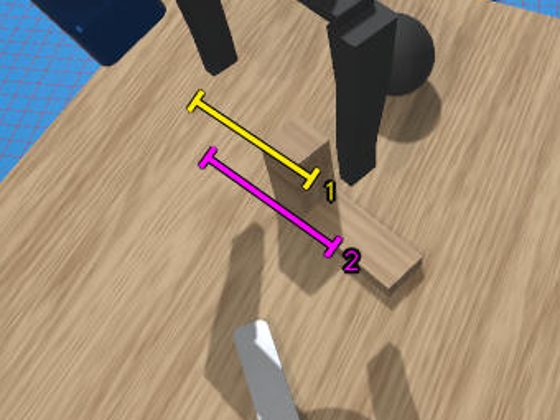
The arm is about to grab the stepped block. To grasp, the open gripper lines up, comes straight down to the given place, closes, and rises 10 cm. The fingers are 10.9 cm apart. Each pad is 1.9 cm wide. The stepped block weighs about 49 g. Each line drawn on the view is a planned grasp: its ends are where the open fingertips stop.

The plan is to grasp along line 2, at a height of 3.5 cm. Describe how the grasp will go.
The fingers miss it, and close on air.
